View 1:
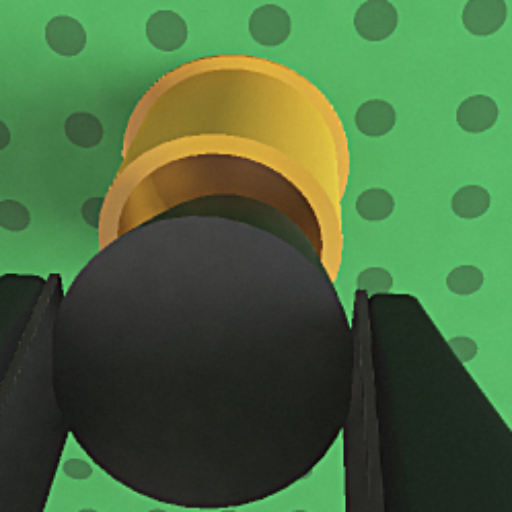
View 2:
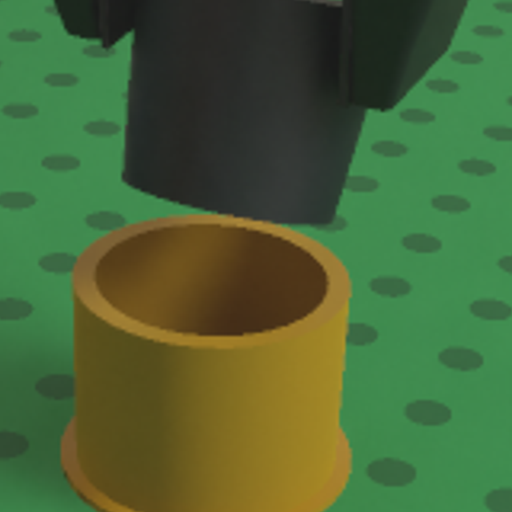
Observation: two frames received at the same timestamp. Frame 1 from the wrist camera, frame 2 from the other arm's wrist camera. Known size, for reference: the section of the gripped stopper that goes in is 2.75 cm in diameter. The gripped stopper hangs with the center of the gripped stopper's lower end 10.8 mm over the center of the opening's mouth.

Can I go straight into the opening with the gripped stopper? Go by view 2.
Not yet. Swing the gripped stopper's back end 8.6° left and 17.3° closer to the camera, pivoting on its leading end. Shift the gripped stopper 1.6 mm left and 0.8 mm farther from the camera. Then push it straight in.
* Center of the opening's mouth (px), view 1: (219, 246)
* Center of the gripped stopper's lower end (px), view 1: (224, 293)
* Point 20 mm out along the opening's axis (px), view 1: (201, 340)
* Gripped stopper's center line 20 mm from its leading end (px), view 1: (206, 352)
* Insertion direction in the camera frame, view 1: [0.06, -0.48, 0.88]
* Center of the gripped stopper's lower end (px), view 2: (228, 198)
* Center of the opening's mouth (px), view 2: (212, 277)
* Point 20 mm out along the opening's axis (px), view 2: (217, 120)
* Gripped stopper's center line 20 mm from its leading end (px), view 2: (261, 23)
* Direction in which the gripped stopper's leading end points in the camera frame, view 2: [-0.20, 0.92, 0.34]
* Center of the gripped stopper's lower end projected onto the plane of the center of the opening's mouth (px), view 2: (225, 281)
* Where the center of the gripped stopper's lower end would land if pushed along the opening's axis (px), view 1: (232, 246)
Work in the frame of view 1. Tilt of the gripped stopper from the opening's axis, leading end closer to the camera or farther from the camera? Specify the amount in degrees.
Farther, 19.1°
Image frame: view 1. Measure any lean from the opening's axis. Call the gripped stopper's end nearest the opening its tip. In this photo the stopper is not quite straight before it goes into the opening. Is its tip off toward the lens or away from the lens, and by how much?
Away from the lens, 19.1°
